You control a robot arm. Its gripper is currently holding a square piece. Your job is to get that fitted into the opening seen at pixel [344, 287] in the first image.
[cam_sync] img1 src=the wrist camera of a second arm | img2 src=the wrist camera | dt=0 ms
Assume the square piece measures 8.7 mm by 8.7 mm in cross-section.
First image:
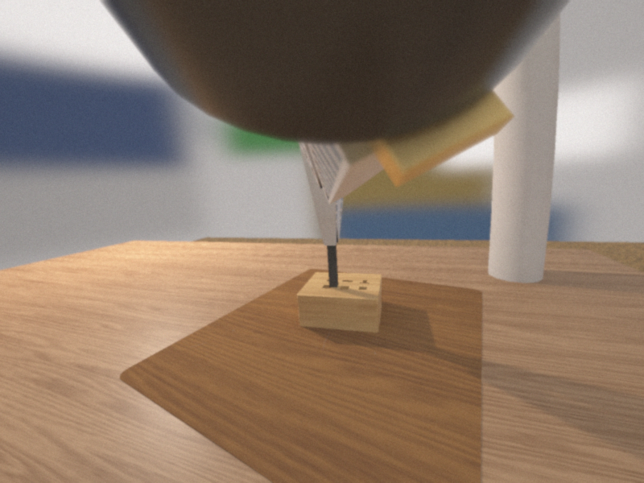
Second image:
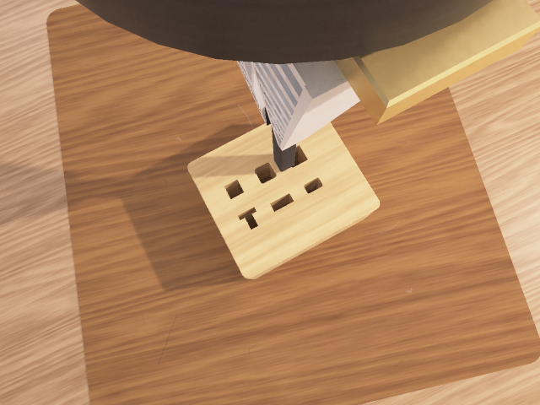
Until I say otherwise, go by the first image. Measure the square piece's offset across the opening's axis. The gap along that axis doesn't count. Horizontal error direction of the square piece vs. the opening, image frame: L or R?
L
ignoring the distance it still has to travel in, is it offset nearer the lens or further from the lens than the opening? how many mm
further from the lens, 2.6 mm
